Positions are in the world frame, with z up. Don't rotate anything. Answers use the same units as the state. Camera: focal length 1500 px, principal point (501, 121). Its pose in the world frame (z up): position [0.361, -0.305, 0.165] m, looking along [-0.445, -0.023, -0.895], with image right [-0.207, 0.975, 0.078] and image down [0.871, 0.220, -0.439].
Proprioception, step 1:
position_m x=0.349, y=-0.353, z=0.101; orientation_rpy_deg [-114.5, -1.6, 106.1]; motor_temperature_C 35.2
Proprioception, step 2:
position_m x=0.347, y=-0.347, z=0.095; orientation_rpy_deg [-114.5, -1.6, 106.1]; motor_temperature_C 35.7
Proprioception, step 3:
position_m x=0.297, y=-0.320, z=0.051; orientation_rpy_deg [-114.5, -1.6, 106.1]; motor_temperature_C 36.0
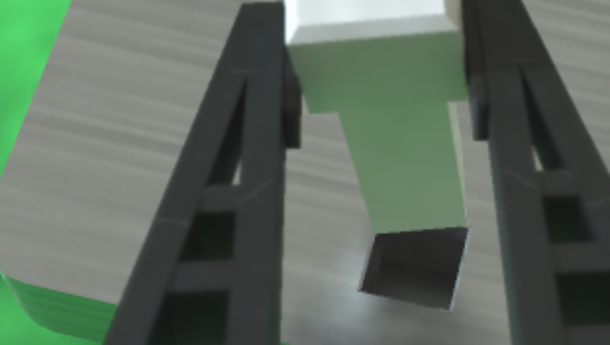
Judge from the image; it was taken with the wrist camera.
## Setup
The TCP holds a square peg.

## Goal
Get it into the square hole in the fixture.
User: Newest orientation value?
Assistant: [-114.5, -1.6, 106.1]
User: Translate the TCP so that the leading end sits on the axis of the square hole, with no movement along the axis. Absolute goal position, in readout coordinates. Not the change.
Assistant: x=0.300, y=-0.319, z=0.051
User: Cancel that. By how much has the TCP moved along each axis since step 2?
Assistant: x=-0.050, y=0.027, z=-0.044
